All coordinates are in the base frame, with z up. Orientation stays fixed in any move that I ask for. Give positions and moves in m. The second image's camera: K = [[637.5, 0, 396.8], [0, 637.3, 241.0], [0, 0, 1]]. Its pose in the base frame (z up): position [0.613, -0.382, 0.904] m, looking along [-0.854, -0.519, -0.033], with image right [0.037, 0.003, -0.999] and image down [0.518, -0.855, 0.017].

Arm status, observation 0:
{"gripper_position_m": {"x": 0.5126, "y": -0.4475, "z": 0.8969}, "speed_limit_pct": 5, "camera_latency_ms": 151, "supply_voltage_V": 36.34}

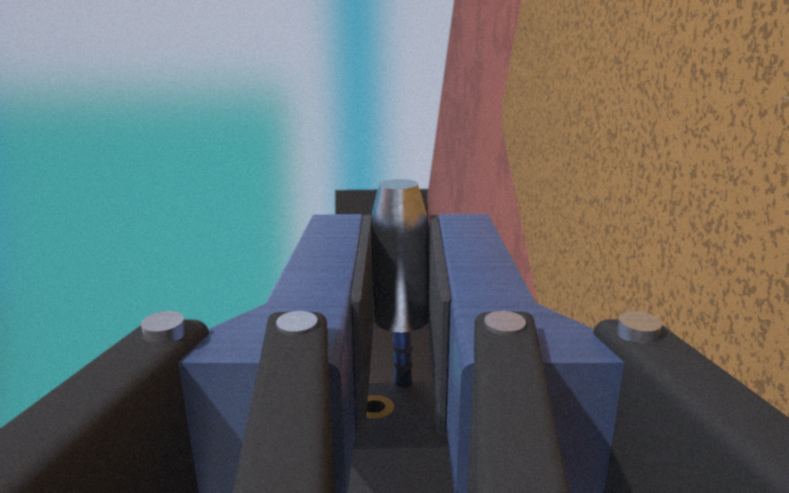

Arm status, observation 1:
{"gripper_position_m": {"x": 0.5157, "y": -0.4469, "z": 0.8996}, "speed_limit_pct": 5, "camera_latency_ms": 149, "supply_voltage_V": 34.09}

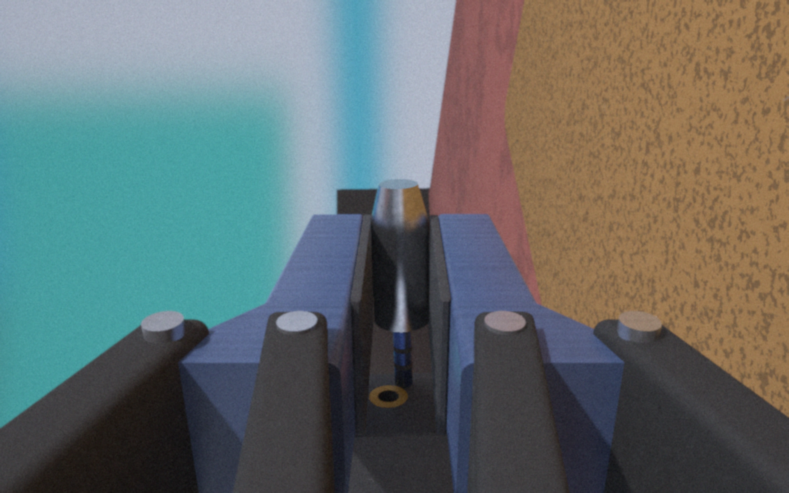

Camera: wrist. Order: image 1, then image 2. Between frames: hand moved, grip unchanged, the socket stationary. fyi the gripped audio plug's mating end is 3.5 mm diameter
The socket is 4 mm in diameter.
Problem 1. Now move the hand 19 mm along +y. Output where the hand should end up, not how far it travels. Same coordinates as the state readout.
{"x": 0.5157, "y": -0.4279, "z": 0.8996}
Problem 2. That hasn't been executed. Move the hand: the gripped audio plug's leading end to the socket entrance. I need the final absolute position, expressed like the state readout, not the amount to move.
{"x": 0.5192, "y": -0.4464, "z": 0.9027}
